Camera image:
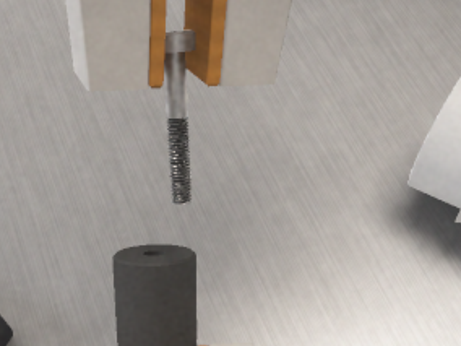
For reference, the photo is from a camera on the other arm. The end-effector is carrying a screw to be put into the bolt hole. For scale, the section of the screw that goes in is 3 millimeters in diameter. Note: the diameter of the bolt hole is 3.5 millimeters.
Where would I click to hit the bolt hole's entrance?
(154, 253)
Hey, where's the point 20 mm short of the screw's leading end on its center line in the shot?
(173, 46)
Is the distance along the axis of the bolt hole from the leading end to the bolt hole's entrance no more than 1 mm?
No
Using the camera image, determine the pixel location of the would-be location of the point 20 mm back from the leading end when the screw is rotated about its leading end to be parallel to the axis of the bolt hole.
(179, 45)
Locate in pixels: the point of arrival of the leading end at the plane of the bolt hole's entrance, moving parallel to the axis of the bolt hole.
(183, 266)
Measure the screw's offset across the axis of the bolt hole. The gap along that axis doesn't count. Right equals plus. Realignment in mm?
-4.3 mm
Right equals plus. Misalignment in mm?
4.3 mm
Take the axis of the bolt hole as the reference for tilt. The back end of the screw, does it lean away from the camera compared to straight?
No
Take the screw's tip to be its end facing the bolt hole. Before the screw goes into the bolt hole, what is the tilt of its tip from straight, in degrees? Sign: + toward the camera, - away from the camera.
-5°
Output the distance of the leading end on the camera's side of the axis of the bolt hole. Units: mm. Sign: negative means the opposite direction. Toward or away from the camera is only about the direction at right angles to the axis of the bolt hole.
8.9
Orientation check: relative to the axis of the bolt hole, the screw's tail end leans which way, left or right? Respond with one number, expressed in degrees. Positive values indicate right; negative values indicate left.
-2
